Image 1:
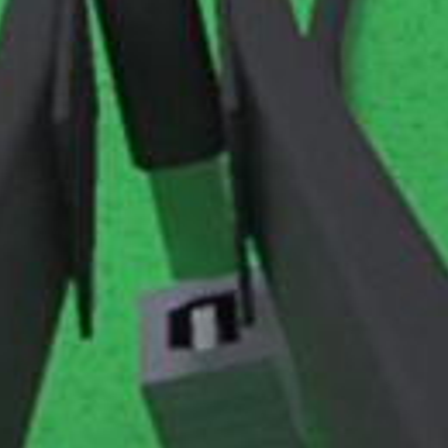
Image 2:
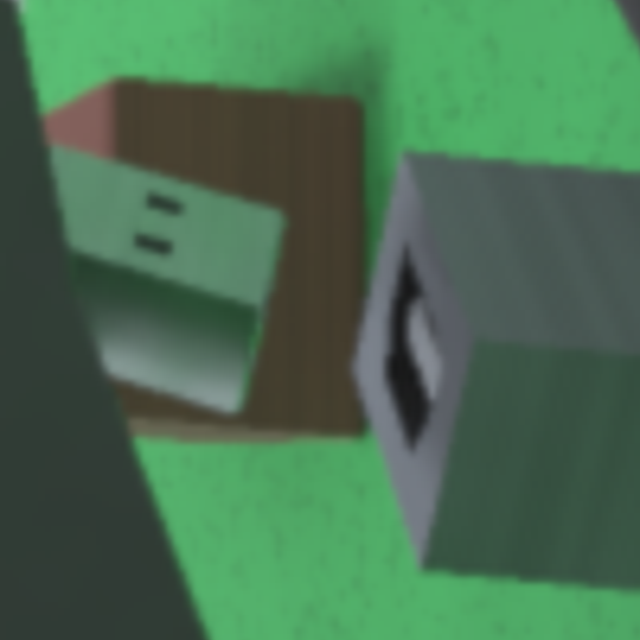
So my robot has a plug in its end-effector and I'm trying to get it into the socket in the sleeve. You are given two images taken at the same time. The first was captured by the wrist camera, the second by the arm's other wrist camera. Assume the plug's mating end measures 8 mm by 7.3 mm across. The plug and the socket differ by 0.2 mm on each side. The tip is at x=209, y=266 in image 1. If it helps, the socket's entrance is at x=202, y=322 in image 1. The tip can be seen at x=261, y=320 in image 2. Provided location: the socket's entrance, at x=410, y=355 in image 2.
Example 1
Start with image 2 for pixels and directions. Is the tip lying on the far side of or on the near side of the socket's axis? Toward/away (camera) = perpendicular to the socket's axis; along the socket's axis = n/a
Near side

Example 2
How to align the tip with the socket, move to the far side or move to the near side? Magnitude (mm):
Far side, 3.3 mm

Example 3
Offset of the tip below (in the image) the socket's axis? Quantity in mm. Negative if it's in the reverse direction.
-1.0

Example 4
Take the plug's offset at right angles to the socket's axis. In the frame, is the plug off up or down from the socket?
up

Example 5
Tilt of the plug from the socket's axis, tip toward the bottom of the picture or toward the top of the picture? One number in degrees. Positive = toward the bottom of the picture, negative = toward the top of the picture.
12.3

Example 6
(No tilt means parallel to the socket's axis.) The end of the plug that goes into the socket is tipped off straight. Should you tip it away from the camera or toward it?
away

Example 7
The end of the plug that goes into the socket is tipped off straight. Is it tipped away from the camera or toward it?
toward
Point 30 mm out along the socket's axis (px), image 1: x=123, y=83
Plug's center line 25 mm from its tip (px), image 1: x=153, y=28
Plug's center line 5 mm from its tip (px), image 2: x=159, y=288
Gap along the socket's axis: 8.2 mm
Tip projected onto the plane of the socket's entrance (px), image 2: x=430, y=336
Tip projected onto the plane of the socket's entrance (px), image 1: x=229, y=329

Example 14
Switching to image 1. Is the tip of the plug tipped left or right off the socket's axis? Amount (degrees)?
Left, 4.7°

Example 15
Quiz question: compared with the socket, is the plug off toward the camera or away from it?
Toward it
